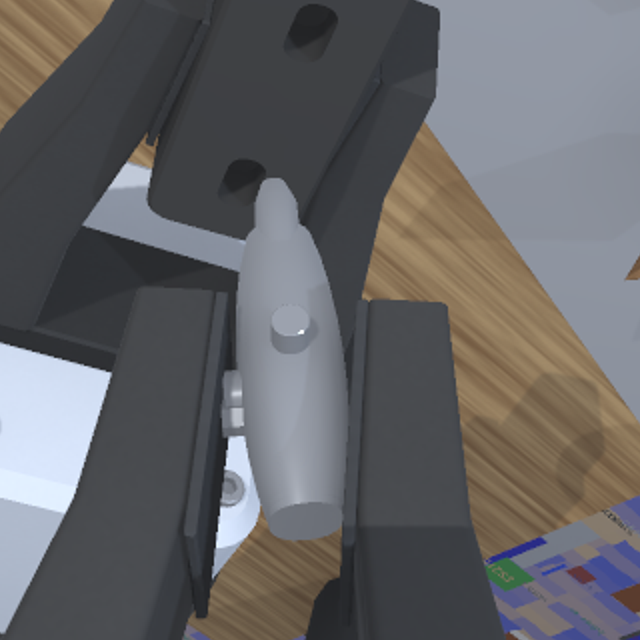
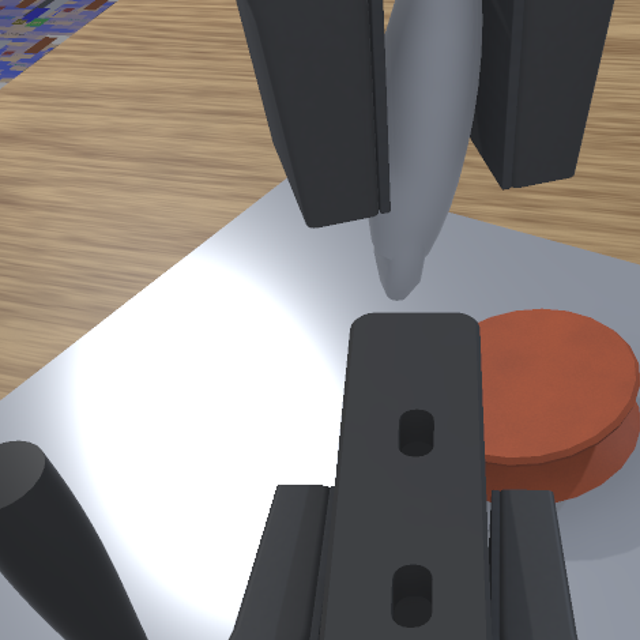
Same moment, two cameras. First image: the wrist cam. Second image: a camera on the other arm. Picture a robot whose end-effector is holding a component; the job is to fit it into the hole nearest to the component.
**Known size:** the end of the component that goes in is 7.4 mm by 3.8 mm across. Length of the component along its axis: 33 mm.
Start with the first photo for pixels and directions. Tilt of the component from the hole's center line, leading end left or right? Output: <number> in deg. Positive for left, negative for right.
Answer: 9.2
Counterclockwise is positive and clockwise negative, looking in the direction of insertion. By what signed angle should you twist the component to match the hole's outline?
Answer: -19.0°
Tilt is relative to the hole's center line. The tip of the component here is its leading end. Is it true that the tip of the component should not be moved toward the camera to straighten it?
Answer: Yes
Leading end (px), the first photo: (273, 193)
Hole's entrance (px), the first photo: (310, 33)
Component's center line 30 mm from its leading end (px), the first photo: (302, 482)
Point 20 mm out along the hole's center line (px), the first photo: (296, 172)
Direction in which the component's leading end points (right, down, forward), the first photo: [-0.12, -0.77, 0.63]
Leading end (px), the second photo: (393, 287)
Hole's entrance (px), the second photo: (416, 432)
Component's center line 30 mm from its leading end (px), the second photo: (438, 14)
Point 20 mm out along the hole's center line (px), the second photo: (411, 303)
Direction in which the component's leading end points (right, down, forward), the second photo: [-0.18, 0.69, 0.70]
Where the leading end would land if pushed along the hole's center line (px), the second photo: (401, 436)
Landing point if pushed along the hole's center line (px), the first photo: (291, 32)
